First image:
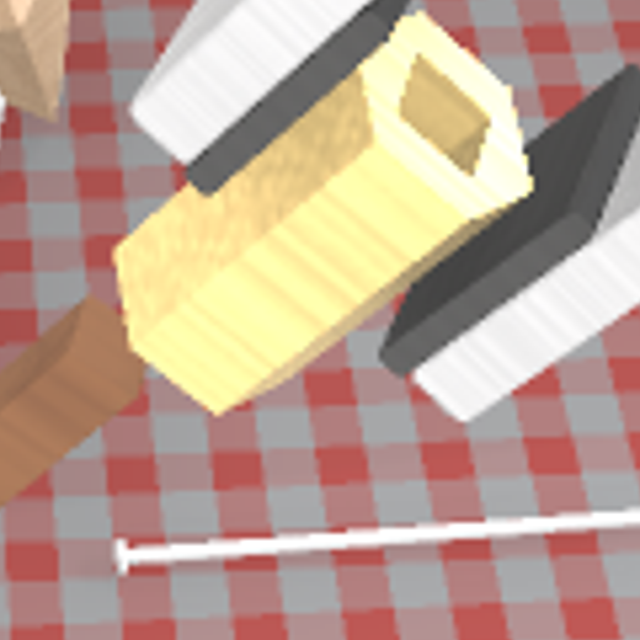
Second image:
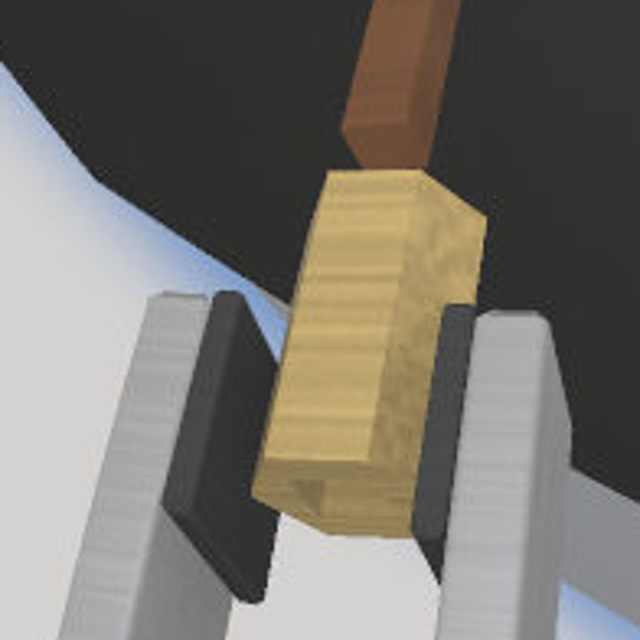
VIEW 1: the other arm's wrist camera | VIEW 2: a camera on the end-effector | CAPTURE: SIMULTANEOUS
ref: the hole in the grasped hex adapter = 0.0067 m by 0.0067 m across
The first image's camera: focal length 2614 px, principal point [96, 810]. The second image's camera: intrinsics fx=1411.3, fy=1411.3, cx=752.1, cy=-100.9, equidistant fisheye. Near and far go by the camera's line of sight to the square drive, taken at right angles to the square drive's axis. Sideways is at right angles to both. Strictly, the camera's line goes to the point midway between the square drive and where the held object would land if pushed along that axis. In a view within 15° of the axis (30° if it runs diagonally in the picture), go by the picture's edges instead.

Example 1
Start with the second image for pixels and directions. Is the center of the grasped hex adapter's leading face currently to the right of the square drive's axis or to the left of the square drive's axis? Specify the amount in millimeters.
right, 2.4 mm
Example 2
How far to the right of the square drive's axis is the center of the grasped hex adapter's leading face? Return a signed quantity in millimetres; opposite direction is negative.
2.4
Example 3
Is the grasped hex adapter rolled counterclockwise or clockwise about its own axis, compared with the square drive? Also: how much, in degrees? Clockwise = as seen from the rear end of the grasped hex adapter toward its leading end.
clockwise, 4 degrees
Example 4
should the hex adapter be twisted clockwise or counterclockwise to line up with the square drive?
counterclockwise
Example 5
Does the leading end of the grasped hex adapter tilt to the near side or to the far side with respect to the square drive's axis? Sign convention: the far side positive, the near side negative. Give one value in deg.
0
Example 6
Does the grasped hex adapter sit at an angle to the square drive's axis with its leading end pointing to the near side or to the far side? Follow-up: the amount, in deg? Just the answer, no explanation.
0 degrees
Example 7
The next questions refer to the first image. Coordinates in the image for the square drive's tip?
[112, 345]
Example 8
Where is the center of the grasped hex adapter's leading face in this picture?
[196, 319]
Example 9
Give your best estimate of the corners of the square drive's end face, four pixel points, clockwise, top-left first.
[88, 291], [155, 339], [137, 400], [68, 352]
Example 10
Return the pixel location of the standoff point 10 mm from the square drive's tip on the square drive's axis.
[194, 276]
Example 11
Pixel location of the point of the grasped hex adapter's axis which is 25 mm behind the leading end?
[429, 127]
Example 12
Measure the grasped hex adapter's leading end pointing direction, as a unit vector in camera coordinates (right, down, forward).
[-0.57, 0.36, 0.74]
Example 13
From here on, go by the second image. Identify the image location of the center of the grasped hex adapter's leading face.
[397, 217]
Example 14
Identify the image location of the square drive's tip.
[384, 147]
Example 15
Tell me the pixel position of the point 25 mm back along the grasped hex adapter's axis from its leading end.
[348, 483]
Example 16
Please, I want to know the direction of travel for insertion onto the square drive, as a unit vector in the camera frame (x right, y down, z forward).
[0.00, -0.66, 0.75]
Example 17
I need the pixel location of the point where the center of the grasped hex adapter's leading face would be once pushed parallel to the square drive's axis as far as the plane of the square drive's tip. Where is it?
[411, 150]
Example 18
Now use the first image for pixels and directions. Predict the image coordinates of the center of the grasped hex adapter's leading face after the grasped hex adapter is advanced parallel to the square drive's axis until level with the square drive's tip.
[135, 369]
